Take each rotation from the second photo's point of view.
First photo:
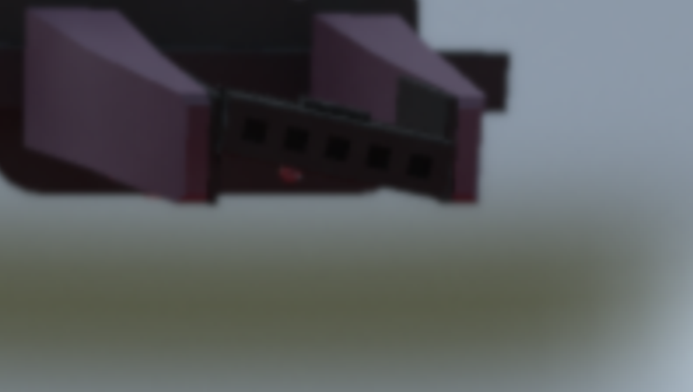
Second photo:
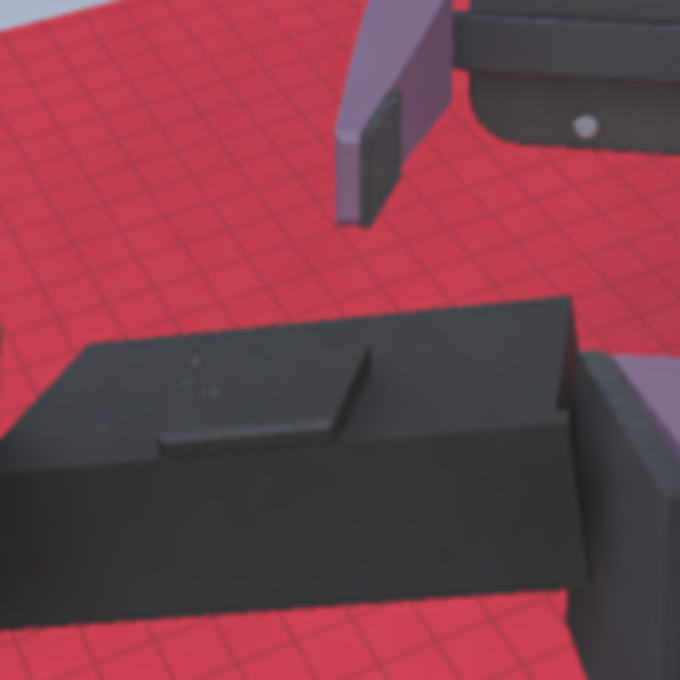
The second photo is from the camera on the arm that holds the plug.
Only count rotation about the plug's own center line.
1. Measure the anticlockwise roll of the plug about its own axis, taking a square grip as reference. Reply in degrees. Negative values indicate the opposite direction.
11

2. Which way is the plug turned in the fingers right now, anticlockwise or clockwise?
anticlockwise
